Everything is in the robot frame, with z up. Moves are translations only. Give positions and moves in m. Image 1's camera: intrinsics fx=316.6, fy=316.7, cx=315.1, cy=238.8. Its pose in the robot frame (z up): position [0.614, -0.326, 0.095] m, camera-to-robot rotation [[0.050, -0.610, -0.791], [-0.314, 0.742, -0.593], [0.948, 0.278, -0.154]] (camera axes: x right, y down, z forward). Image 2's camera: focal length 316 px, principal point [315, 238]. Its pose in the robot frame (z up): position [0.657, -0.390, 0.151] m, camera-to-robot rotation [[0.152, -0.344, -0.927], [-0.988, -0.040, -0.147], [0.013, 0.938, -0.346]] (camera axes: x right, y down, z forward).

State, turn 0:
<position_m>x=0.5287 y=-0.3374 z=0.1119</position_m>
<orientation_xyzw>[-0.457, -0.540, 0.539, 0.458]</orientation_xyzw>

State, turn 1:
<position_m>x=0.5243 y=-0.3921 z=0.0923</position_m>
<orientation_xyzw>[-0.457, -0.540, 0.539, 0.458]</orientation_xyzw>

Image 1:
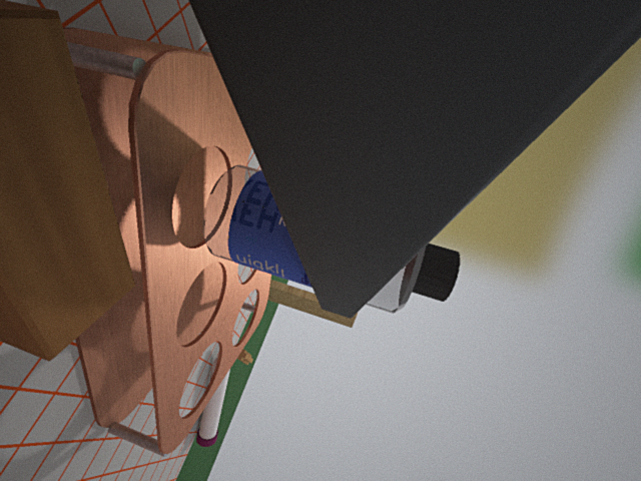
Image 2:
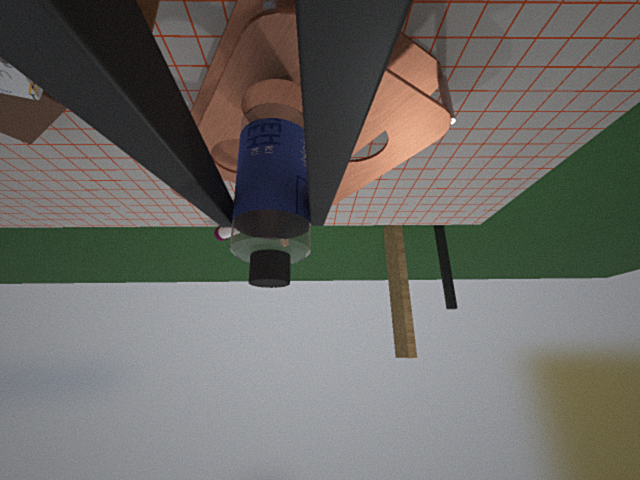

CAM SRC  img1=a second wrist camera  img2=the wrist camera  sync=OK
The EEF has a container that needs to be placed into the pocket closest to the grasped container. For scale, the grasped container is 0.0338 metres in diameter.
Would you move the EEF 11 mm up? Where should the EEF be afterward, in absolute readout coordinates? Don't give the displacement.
x=0.5243 y=-0.3921 z=0.1033
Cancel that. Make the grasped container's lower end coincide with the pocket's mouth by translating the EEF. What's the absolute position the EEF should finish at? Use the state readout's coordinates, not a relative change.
x=0.5255 y=-0.3936 z=0.0837
